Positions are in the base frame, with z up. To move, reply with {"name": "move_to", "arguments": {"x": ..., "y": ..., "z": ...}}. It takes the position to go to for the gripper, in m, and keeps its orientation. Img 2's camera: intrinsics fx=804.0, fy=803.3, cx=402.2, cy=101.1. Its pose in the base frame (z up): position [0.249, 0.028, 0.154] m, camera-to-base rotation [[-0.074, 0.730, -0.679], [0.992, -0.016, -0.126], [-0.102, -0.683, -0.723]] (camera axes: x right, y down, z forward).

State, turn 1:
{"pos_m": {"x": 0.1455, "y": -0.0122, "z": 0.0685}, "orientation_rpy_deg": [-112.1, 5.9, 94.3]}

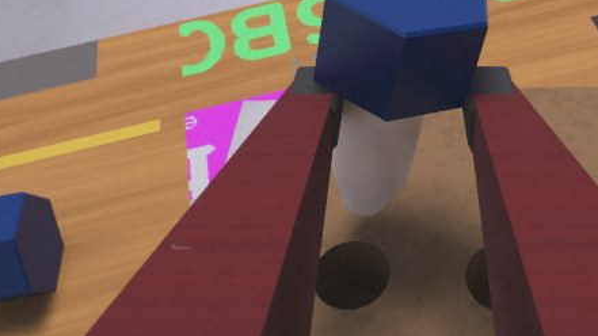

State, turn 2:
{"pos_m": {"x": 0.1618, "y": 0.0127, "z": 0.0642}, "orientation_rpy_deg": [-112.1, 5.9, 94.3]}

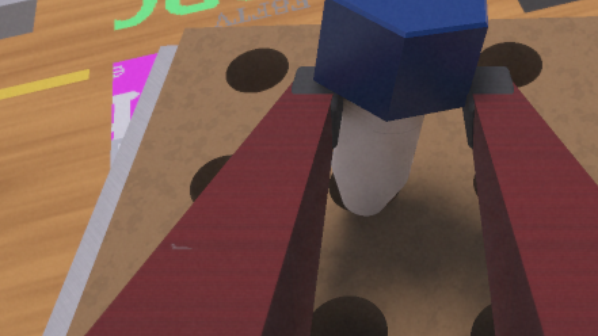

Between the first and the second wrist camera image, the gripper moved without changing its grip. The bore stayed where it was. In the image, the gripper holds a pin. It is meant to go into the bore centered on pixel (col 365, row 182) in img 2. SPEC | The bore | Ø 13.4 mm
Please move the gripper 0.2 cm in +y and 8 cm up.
{"name": "move_to", "arguments": {"x": 0.1618, "y": 0.0147, "z": 0.1442}}
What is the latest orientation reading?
[-112.1, 5.9, 94.3]
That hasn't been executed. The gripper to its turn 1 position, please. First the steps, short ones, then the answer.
Now at {"x": 0.1618, "y": 0.0127, "z": 0.0642}
Move by {"x": -0.0163, "y": -0.0249, "z": 0.0043}
x: 0.1618 - 0.0163 = 0.1455
y: 0.0127 - 0.0249 = -0.0122
z: 0.0642 + 0.0043 = 0.0685
=> {"name": "move_to", "arguments": {"x": 0.1455, "y": -0.0122, "z": 0.0685}}
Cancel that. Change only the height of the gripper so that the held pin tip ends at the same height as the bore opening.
{"name": "move_to", "arguments": {"x": 0.1618, "y": 0.0127, "z": 0.0620}}
